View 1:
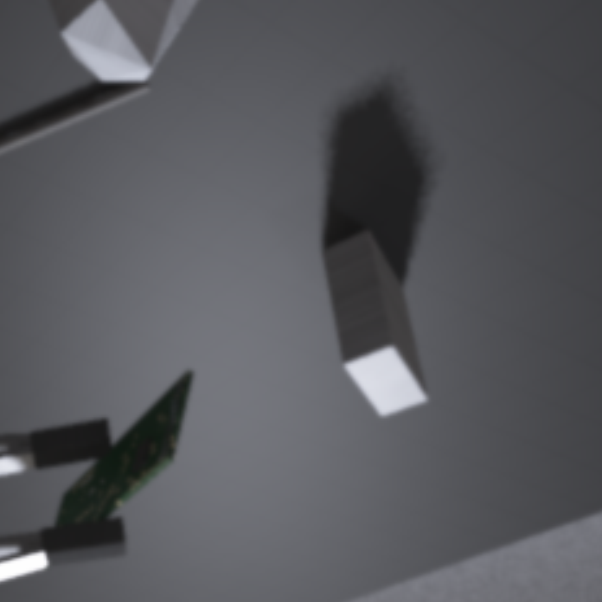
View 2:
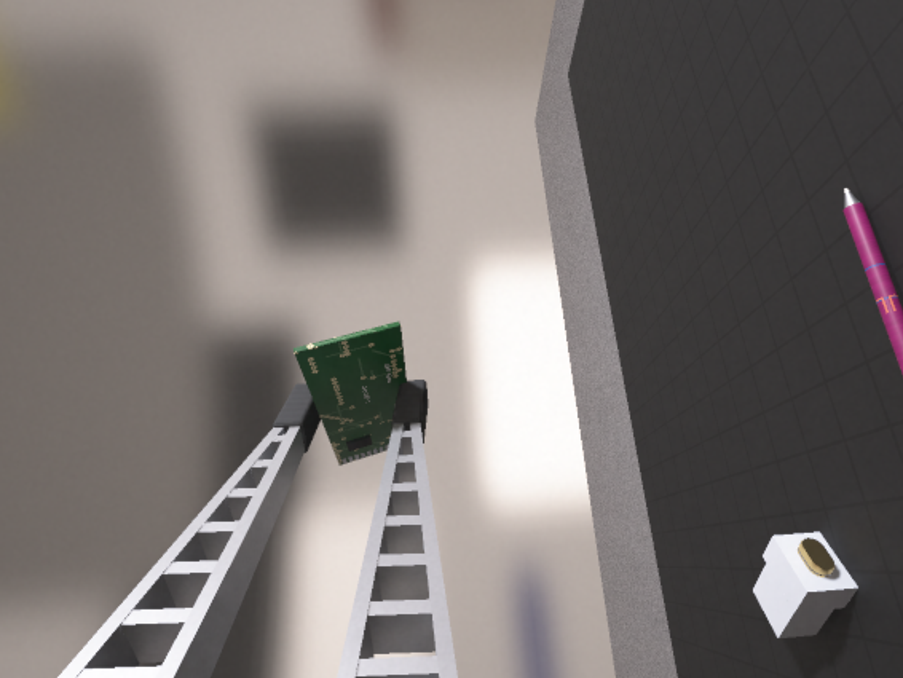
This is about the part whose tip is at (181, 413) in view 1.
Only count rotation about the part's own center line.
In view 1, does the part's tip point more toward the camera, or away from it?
toward
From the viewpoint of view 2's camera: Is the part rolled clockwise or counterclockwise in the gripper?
counterclockwise
